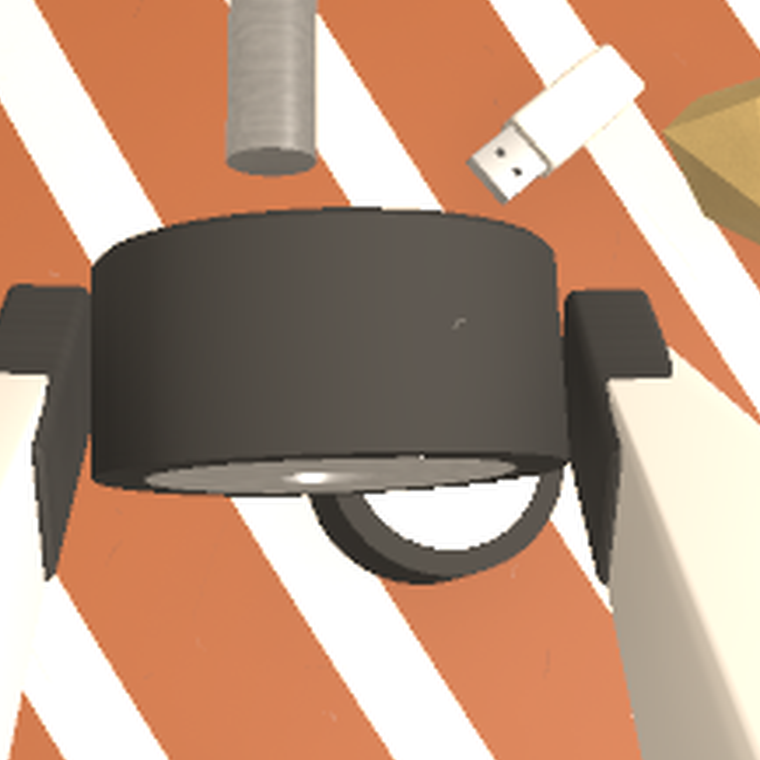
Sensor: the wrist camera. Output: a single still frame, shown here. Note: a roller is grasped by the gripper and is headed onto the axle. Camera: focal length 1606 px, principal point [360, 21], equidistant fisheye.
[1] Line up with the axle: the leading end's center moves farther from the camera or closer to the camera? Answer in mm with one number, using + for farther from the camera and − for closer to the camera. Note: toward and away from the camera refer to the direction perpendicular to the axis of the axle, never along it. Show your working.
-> Leading end at [323, 263], axle at [271, 162]
Gap along the axis ≈ 10.8 mm
Pushed straight on, it lands at [322, 161]
Its miss has a component of 1.3 px closer to the camera
Scale that way ≈ 3.11 px/mm
Offset = 1.3 / 3.11 = 0.4 mm
So: 0.4
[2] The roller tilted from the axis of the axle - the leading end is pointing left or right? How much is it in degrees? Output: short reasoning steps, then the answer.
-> Leading end at [323, 263]
20 mm back along its center line: [330, 464]
If it were straight, that would be at [325, 463]
The difference has a component of 5.2 px right
At about 10.39 px/mm, that's 5.2 / 10.39 = 0.5 mm
Its tail end leans asin(0.5 / 20) = 1° that way, so its leading end points left
So: 1 deg left
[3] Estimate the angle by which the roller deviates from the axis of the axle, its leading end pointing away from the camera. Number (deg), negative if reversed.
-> -2
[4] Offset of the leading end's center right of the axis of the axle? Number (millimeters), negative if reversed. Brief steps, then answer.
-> Leading end at [323, 263], axle at [271, 162]
Gap along the axis ≈ 10.8 mm
Pushed straight on, it lands at [322, 161]
Its miss has a component of 50.6 px right
Scale that way ≈ 9.84 px/mm
Offset = 50.6 / 9.84 = 5.1 mm
So: 5.1
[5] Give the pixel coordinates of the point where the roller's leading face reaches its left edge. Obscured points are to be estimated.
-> [93, 268]
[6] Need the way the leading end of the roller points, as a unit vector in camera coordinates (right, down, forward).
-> [-0.04, -0.93, 0.36]
